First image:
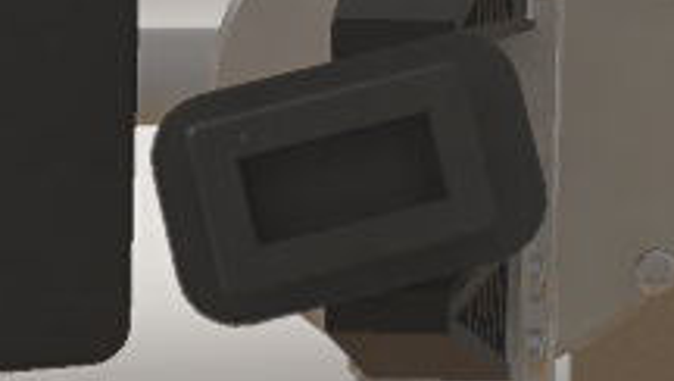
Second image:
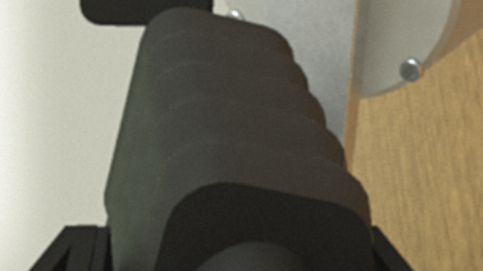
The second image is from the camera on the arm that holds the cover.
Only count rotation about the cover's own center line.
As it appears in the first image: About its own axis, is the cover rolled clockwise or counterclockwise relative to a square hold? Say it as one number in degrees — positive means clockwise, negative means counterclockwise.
-15

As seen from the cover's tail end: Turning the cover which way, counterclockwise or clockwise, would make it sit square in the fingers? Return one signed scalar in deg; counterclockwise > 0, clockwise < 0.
15

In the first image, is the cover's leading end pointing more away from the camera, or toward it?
toward

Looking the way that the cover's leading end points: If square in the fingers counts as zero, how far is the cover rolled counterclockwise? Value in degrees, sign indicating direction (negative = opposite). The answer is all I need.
-15

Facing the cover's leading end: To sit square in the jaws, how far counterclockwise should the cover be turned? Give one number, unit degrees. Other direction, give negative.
-15
